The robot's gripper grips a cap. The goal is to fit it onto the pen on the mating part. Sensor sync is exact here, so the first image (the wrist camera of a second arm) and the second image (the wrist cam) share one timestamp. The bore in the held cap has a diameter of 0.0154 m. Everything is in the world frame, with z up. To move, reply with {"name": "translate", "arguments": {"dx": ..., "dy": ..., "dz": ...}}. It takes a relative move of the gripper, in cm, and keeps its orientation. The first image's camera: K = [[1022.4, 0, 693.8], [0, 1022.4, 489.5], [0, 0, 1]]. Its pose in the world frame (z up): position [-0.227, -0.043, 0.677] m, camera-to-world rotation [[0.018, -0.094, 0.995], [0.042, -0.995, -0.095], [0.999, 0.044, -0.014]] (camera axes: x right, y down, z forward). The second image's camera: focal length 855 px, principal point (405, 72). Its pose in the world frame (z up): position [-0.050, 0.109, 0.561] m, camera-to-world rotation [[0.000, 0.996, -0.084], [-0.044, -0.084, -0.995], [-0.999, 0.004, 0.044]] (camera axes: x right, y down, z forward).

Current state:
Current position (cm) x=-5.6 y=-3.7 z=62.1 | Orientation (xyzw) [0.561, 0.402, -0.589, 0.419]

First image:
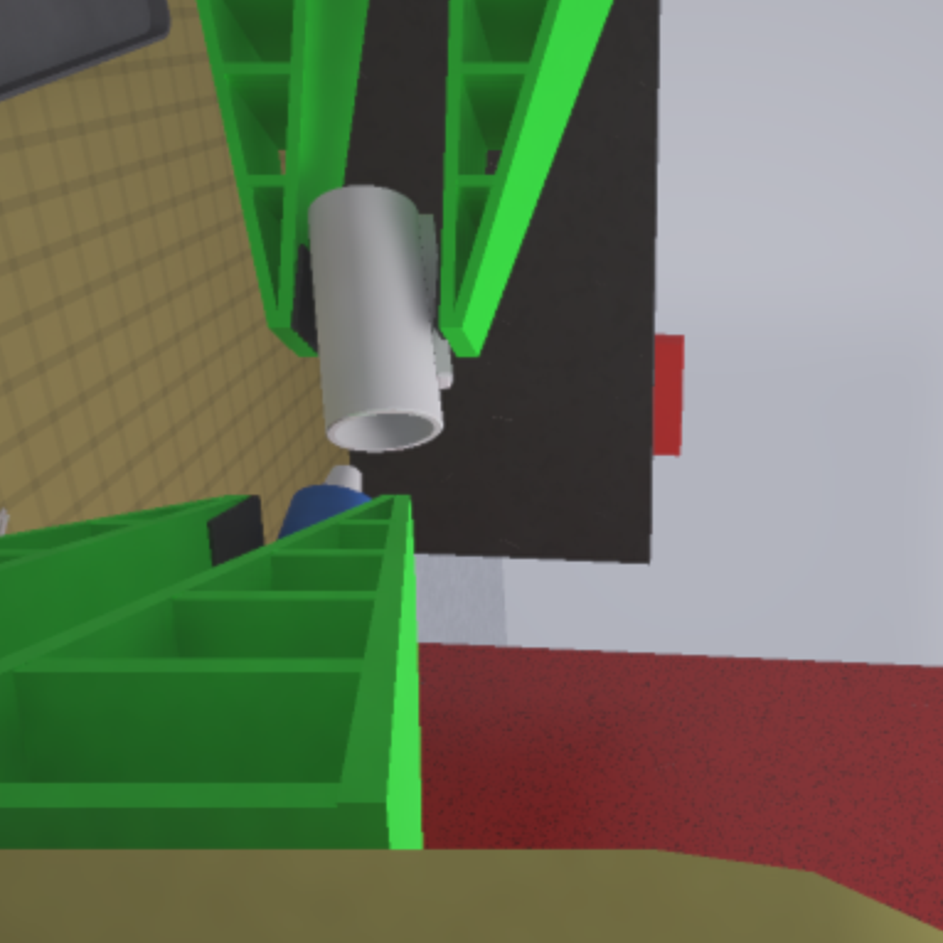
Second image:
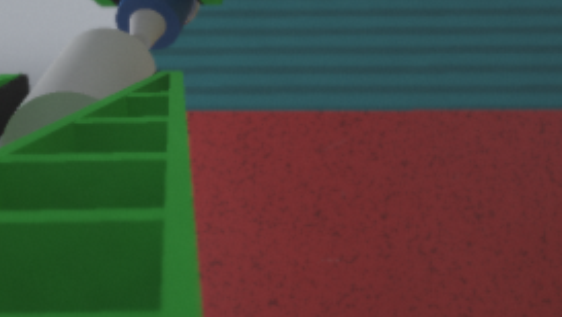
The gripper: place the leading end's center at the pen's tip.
{"name": "translate", "arguments": {"dx": -0.7, "dy": -0.6, "dz": -0.4}}

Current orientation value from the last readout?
[0.561, 0.402, -0.589, 0.419]

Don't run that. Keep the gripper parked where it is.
{"name": "translate", "arguments": {"dx": 0.0, "dy": 0.0, "dz": 0.0}}
